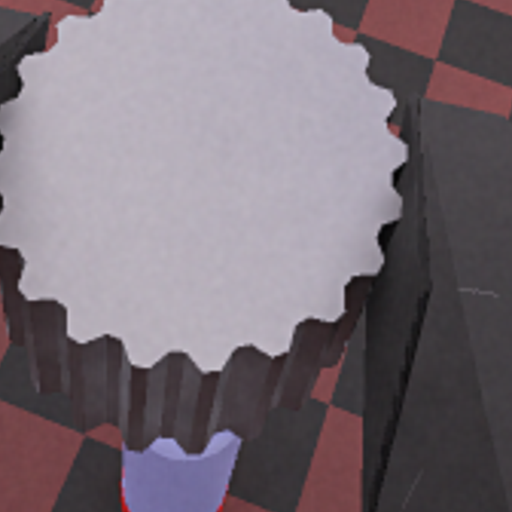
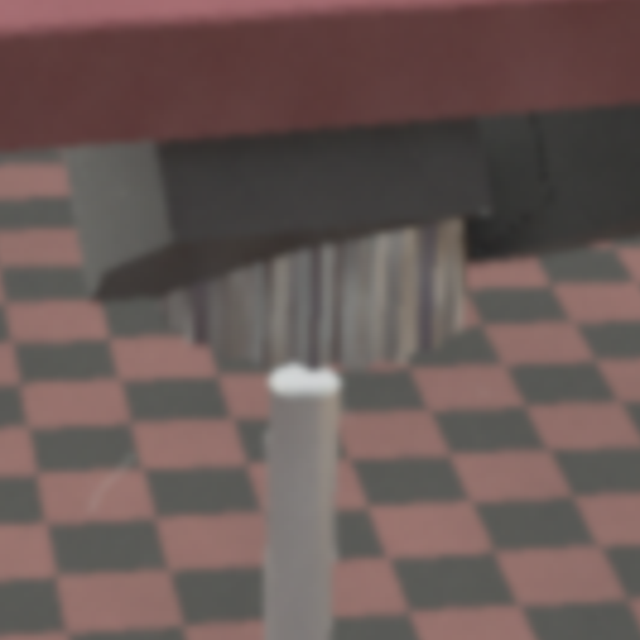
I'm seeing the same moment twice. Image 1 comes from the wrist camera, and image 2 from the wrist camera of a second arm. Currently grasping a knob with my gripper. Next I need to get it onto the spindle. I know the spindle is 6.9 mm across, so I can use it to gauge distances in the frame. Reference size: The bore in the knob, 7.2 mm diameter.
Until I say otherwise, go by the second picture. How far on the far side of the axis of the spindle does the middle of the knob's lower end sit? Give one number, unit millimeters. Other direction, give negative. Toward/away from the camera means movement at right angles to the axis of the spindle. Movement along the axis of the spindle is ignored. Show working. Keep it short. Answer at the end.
The second picture: lower end at (312, 306), spindle at (304, 377)
The first picture: lower end at (188, 254), spindle at (216, 239)
Let g be the gap along the axis, d the offset away from the second picture's camera, and s the offset to the right in the second picture
s ≈ 0.5 mm
In the second picture it looks 6.7 mm out along the axis: 0.9 g + 0.43 d = 6.7
In the first picture it looks -1.4 mm out along the axis: 0.39 g + 0.85 d - 0.36 s = -1.4
Solving: g = 10.4 mm, d = -6.2 mm
=> -6.2
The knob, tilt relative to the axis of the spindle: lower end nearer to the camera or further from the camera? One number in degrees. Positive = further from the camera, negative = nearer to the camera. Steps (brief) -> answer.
If it were straight, the knob would be seen about 66° from end-on
It's seen about 66° from end-on
Its back end leans 66 - 66 = 0°
=> 0
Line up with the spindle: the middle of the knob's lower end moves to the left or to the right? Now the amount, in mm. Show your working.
Lower end at (312, 306), spindle at (304, 377)
Gap along the axis ≈ 10.4 mm
Pushed straight on, it lands at (309, 405)
Its miss has a component of 5.4 px to the right
Scale that way ≈ 10.27 px/mm
Offset = 5.4 / 10.27 = 0.5 mm
=> left, 0.5 mm
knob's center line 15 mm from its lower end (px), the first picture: (200, 169)
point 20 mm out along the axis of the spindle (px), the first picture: (234, 133)
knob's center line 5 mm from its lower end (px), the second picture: (313, 258)
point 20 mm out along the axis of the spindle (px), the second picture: (309, 188)
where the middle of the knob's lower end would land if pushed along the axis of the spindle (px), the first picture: (182, 302)
